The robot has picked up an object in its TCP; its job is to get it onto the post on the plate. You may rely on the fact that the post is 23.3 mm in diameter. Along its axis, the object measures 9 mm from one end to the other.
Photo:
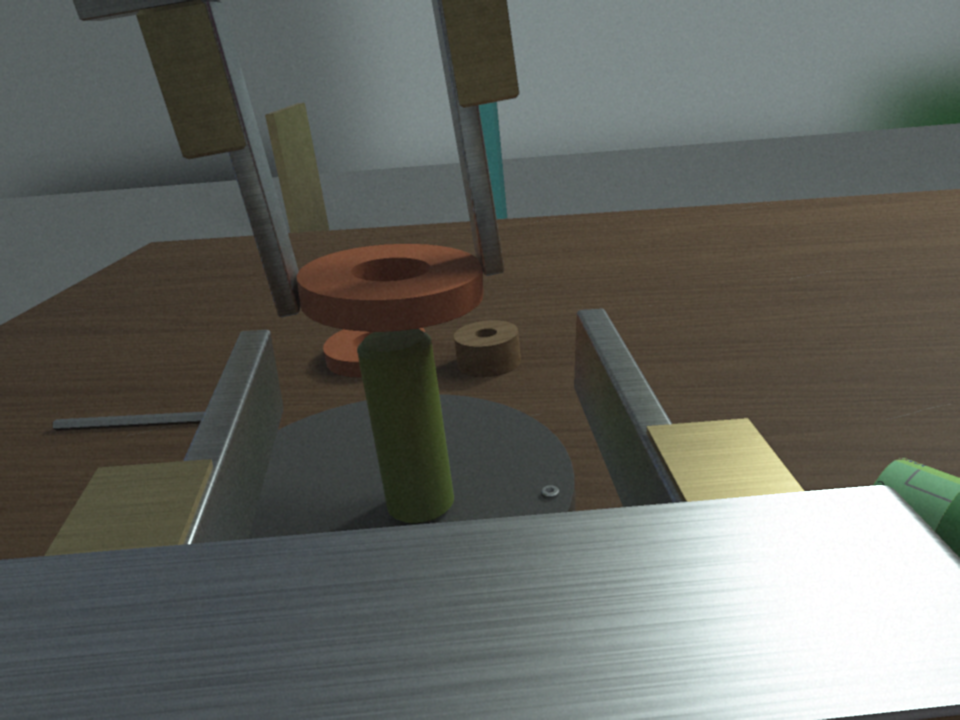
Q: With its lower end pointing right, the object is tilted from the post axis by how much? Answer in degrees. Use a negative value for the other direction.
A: -4.6

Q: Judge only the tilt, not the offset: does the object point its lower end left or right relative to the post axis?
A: Left

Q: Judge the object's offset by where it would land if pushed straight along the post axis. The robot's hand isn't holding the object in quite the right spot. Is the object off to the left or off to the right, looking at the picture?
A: It's off to the right.

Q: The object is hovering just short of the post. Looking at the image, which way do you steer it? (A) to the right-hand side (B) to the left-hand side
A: B
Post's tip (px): [393, 338]
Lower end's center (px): [393, 298]
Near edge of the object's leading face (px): [398, 331]
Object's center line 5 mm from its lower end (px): [391, 282]
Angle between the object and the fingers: 8.0°
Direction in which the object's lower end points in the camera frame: [0.02, 0.91, 0.41]
